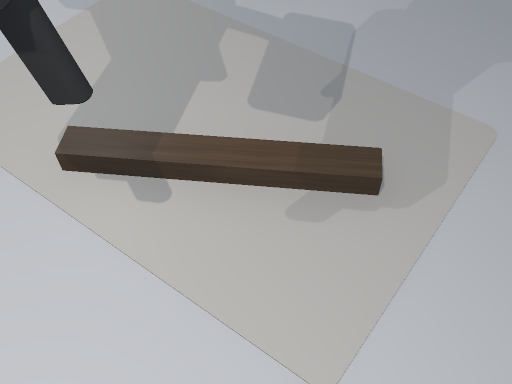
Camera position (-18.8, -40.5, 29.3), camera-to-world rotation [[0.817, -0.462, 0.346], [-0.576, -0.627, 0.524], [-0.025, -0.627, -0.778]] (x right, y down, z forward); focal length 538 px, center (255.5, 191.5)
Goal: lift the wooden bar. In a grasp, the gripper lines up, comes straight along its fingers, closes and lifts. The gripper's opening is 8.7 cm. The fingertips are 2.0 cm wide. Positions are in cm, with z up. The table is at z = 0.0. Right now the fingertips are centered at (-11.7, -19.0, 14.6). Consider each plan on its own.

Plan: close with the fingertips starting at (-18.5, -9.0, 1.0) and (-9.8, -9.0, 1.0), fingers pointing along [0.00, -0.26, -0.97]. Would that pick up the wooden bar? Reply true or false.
false

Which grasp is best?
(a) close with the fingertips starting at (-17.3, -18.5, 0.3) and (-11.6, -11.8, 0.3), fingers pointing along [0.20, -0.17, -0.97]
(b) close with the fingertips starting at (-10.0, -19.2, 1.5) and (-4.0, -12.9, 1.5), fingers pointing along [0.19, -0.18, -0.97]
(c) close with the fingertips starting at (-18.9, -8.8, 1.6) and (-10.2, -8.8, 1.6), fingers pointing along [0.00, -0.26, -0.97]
(b)

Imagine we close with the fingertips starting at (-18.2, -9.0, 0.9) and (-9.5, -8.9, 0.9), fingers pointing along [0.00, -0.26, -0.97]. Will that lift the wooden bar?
No.
